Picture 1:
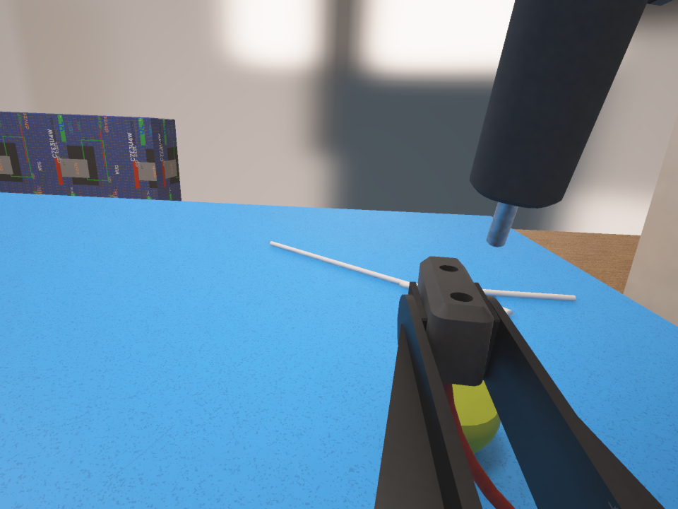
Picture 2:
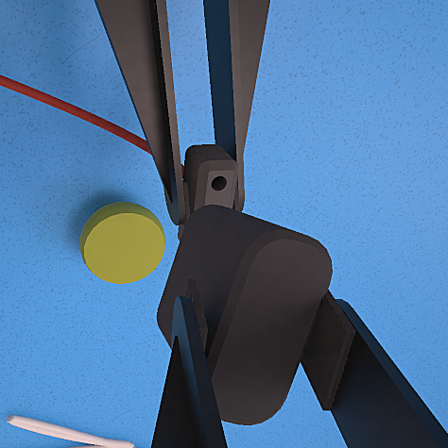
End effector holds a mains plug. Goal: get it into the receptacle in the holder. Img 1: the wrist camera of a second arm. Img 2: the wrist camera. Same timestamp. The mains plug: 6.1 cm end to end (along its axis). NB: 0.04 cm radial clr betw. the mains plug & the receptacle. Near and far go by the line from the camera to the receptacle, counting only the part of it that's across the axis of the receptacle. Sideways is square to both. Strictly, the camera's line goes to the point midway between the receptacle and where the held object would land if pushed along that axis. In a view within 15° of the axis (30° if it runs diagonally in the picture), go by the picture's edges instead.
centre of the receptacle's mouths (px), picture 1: (454,281)
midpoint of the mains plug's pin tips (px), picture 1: (500,225)
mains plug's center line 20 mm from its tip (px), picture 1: (524,152)
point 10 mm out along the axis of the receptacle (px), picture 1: (460,242)
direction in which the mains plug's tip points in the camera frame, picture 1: [-0.02, 0.81, 0.59]
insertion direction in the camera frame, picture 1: [-0.03, 0.95, 0.30]
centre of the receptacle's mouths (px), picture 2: (215,210)
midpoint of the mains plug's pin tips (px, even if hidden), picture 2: (187,262)
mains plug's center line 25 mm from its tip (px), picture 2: (211,283)
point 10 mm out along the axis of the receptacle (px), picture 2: (225,224)
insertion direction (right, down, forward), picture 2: [-0.14, -0.49, 0.86]
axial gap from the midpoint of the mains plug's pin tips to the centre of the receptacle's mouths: 12.5 mm
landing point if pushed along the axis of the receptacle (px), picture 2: (177,243)
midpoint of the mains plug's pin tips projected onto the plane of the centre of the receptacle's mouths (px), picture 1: (492,269)
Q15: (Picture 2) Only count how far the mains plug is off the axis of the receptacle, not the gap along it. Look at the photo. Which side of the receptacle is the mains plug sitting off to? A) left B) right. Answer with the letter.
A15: A
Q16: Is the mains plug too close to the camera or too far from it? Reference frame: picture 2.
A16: Too far
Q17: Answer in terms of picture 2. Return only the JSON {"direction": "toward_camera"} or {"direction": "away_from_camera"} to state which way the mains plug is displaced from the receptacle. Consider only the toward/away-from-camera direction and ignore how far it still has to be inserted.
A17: {"direction": "away_from_camera"}
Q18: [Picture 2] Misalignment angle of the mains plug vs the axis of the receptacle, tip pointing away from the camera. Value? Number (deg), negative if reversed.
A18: 17
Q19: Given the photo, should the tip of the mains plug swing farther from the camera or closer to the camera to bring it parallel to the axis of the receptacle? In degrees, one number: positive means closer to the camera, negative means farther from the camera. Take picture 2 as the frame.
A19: 17
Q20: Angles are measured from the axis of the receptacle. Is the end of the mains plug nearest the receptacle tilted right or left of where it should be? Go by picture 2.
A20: left
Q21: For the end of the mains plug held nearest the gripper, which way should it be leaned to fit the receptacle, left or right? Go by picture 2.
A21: left
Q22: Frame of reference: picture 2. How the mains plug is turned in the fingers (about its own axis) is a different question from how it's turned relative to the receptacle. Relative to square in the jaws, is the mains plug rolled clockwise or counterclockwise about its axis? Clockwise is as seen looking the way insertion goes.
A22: clockwise
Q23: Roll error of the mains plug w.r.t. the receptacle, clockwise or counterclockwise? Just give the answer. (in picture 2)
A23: clockwise
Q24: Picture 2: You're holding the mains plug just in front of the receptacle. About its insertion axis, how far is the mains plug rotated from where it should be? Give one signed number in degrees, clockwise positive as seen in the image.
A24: +18°
